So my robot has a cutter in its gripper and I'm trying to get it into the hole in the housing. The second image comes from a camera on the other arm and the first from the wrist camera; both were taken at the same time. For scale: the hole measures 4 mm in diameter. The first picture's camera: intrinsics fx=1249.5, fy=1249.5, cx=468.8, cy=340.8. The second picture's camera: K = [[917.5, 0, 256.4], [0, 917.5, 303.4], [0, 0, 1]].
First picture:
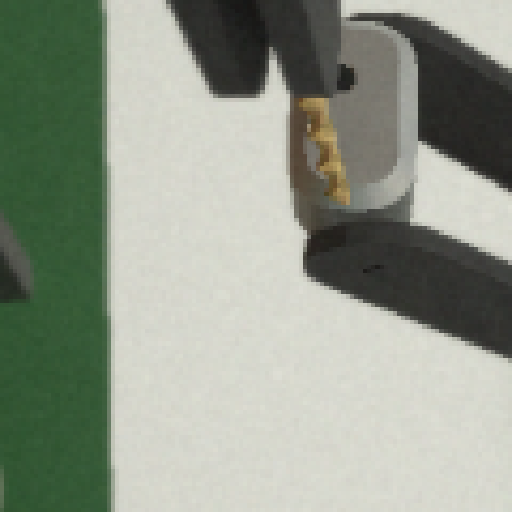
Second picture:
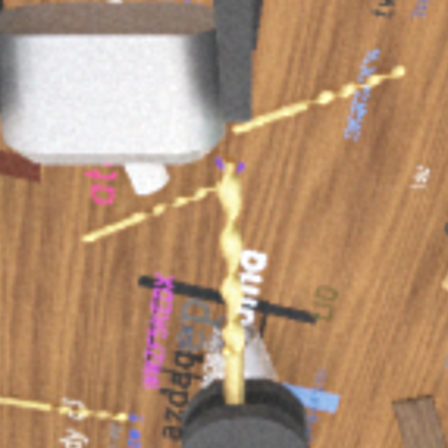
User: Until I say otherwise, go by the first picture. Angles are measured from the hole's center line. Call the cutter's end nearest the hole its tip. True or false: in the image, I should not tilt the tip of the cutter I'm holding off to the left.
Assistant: False

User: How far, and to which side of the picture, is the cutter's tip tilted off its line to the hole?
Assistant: 5° to the right

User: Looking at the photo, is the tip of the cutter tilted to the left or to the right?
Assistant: To the right.

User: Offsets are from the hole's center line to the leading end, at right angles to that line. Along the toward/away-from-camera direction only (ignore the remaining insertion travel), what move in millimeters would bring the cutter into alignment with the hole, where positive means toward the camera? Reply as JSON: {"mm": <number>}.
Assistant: {"mm": -18}
